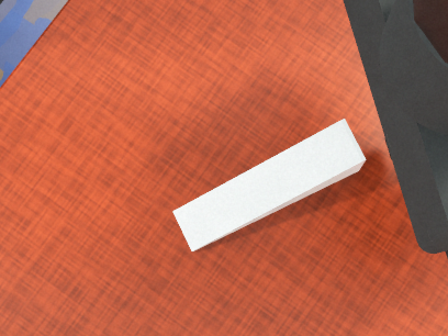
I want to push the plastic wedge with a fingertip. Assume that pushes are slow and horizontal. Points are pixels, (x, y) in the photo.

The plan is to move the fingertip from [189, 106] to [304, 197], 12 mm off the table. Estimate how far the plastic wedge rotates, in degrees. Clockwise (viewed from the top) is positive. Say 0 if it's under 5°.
-31
